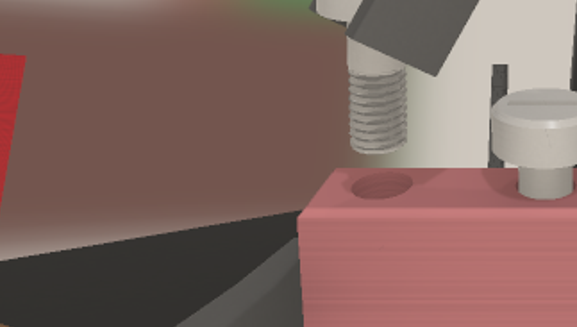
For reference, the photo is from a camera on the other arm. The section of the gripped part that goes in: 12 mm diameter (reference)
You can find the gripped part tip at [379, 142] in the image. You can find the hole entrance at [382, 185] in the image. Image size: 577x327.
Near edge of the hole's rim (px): [382, 199]

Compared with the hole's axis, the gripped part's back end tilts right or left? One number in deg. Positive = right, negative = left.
+1.0
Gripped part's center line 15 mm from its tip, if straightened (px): [376, 74]
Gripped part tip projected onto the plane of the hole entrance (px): [381, 184]
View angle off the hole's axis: 64.8 degrees
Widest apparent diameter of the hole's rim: 63 px
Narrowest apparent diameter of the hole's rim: 26 px
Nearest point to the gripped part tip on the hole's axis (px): [380, 142]

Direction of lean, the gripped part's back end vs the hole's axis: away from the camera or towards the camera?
Towards
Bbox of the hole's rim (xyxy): [351, 172, 413, 199]
